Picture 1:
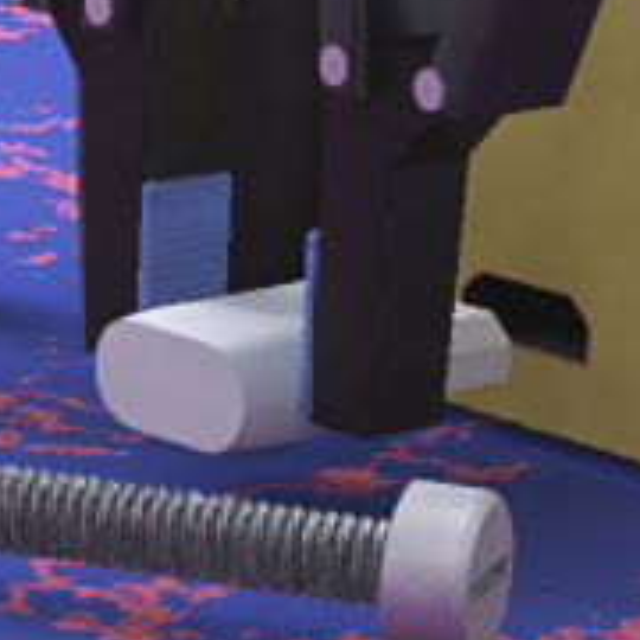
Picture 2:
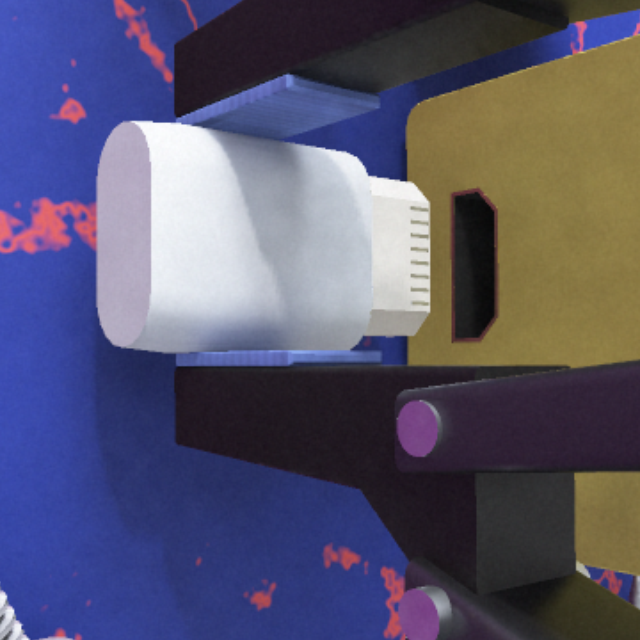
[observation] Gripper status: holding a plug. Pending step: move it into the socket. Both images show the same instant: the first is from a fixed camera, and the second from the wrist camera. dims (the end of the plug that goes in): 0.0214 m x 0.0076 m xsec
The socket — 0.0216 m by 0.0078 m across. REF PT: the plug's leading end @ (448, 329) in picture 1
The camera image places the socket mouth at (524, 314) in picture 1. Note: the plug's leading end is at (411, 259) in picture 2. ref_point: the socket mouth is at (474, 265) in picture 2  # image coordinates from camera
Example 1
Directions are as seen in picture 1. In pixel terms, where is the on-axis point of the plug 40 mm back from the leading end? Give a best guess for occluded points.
(204, 378)

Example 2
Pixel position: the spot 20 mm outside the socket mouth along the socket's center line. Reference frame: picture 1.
(407, 337)

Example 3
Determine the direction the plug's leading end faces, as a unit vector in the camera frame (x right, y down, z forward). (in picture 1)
[0.73, -0.15, 0.66]

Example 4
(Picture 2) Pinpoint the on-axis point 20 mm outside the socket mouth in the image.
(375, 256)

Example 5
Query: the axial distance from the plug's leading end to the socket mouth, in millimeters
13.1 mm

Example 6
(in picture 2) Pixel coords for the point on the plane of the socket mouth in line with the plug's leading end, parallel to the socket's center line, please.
(474, 265)

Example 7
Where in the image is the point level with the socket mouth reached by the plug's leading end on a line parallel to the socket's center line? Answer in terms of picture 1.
(524, 314)

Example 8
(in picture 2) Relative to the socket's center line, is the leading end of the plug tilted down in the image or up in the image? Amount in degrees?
0°

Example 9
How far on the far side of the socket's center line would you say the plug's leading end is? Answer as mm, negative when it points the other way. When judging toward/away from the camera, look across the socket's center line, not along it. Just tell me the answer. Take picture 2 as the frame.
0.0

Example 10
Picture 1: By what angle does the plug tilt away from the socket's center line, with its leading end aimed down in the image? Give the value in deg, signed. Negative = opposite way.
0
